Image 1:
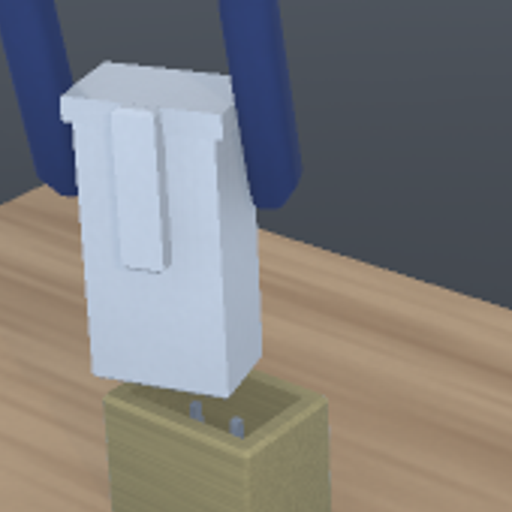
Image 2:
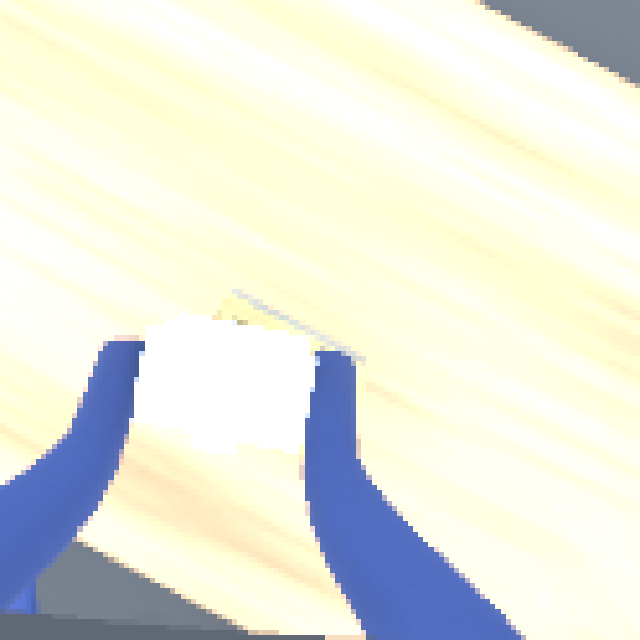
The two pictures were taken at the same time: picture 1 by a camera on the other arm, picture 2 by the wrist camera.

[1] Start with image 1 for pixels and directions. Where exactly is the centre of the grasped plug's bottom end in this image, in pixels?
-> [178, 368]
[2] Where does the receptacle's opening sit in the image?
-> [214, 394]
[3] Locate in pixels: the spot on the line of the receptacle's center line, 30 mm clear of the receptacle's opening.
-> [193, 27]
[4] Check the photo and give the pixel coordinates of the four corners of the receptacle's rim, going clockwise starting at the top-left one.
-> [127, 391], [188, 353], [303, 397], [243, 439]
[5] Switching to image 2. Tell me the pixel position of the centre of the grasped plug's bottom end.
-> [237, 361]
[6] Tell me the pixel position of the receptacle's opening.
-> [273, 380]
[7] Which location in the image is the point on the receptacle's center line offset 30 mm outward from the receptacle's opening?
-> [264, 423]
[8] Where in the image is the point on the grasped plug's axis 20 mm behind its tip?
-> [225, 385]
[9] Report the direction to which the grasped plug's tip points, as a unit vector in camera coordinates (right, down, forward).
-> [0.01, 0.16, 0.99]
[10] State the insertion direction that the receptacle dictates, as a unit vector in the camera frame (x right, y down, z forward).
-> [0.02, 0.16, 0.99]
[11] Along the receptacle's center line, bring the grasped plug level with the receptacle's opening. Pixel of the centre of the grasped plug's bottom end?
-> [237, 360]
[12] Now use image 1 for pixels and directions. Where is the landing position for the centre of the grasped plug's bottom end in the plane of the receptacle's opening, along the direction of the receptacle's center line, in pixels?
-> [179, 380]
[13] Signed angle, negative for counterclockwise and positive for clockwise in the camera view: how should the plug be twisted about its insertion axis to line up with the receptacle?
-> 17.3°
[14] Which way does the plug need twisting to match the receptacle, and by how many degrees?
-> Clockwise, 17.3°
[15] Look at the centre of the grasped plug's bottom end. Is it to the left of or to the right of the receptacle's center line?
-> Left
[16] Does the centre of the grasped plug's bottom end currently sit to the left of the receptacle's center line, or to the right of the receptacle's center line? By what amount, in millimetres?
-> Left, 2.6 mm
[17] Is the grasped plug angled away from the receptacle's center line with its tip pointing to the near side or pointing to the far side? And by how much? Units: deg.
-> 0.0 degrees
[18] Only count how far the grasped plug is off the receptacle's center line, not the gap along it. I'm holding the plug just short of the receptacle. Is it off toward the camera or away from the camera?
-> It's off away from the camera.
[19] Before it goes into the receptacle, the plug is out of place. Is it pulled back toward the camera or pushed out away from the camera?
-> Pushed out
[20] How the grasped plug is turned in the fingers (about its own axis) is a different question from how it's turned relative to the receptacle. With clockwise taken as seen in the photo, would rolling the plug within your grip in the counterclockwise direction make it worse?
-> No
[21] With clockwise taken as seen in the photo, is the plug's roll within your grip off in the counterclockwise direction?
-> No
